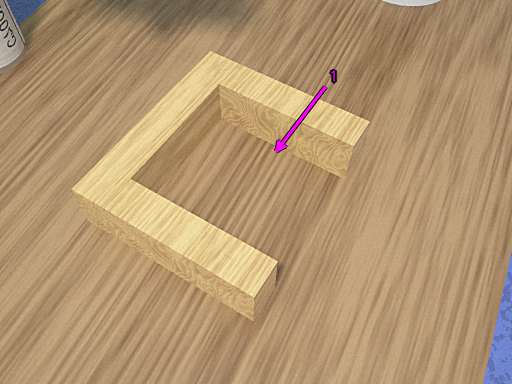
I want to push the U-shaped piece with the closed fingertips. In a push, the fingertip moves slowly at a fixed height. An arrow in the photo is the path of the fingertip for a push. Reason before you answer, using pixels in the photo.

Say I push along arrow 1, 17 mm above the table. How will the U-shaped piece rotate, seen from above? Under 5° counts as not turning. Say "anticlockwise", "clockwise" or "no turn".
Center of mass: (211, 161)
Path: (324, 87) to (277, 150)
Looking along the push, its line passes 30 mm left of the center of mass.
Pushing on the left turns it clockwise.
Answer: clockwise
